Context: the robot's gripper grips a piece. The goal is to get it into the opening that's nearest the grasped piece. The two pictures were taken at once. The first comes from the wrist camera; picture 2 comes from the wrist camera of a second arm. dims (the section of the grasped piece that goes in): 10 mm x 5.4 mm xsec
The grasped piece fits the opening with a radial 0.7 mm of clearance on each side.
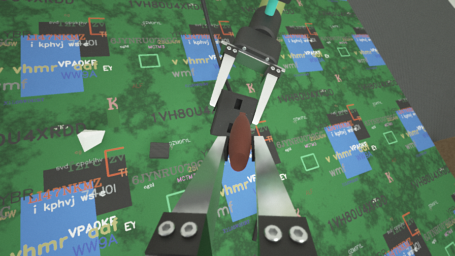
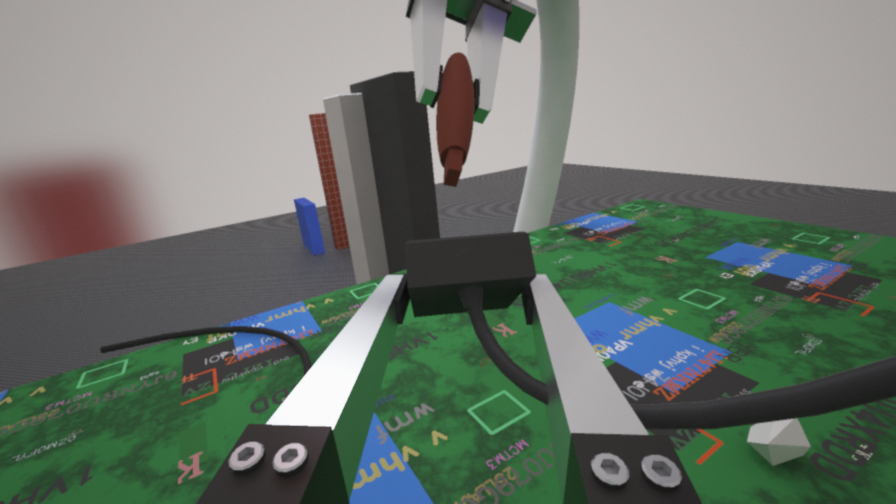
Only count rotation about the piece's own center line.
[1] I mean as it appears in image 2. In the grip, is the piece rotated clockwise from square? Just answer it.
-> no
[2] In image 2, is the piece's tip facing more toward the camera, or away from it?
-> toward
